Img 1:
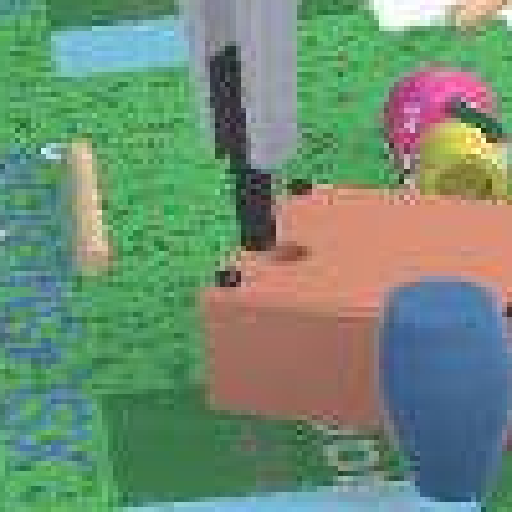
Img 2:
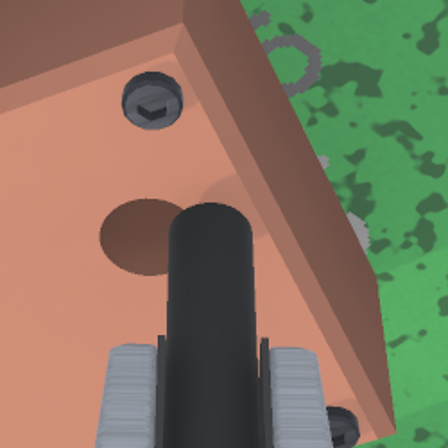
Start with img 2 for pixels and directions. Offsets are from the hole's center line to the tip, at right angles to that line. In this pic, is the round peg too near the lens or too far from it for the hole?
Too near
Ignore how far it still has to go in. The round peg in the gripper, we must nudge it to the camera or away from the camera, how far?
Away from the camera, 2.1 mm.
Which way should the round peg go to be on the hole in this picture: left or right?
left
